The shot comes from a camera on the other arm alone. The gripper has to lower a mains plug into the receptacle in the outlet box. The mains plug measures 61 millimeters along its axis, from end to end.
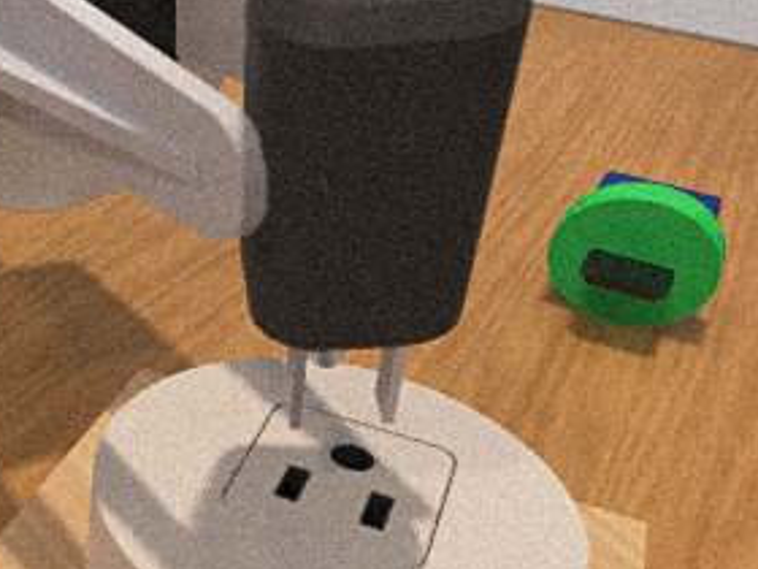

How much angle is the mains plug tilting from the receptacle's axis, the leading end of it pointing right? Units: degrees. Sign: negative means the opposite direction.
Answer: 5

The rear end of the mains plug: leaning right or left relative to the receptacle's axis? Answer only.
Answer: left

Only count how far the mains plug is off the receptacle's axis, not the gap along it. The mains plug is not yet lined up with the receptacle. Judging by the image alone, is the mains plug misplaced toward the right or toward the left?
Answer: Toward the left

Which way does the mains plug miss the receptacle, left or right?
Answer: left

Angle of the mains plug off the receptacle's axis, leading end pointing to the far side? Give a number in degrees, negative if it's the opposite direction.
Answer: 13

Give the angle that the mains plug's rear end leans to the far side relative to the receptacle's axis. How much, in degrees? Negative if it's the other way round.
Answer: -13

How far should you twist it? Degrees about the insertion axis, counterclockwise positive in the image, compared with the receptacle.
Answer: -25

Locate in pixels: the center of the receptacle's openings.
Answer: (343, 477)

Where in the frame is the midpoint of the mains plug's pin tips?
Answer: (332, 387)

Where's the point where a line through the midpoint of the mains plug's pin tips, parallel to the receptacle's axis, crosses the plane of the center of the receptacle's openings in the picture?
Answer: (312, 467)
